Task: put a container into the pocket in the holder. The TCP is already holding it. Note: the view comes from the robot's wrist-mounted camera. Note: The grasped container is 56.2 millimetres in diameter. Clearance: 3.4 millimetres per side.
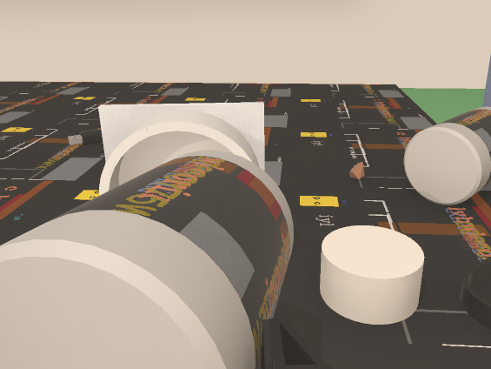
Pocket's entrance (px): (181, 199)
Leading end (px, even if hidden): (214, 227)
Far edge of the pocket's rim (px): (169, 260)
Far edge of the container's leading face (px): (198, 292)
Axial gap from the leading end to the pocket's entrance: 40 mm
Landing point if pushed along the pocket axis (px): (220, 183)
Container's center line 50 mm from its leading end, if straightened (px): (202, 326)
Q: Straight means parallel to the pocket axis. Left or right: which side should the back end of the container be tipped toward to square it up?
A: Right
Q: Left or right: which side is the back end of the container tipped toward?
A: Left
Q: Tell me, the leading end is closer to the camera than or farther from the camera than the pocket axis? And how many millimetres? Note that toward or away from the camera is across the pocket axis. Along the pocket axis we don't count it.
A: Closer, 12 mm
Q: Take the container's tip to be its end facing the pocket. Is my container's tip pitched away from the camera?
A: Yes.
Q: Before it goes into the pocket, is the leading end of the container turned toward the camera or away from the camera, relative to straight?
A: away
